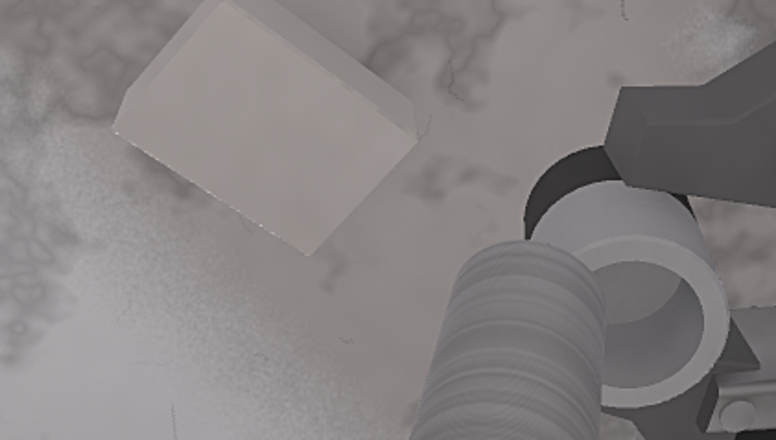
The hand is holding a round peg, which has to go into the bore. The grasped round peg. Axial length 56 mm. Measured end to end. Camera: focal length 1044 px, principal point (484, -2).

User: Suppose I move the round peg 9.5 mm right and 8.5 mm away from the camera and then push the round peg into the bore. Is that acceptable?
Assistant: No. Tilt the round peg's tail end 9° right and 3° towards the camera, pivoting on its tip. Then make that move, and guide it straight in.
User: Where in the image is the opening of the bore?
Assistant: (630, 325)
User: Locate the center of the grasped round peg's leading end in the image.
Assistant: (530, 293)
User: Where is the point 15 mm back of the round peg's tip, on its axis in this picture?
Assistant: (511, 402)
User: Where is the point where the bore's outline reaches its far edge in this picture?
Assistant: (639, 387)
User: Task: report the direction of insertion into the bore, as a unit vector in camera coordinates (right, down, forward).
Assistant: [0.00, -0.28, 0.96]
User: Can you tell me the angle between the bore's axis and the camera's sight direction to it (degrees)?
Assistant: 35°
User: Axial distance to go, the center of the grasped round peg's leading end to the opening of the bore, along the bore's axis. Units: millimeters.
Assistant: 4.9 mm
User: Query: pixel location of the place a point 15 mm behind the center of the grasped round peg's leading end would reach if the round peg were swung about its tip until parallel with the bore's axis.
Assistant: (537, 391)
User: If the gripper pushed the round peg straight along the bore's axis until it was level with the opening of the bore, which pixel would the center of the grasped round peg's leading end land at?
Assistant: (528, 267)
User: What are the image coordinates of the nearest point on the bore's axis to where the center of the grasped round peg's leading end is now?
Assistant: (637, 354)
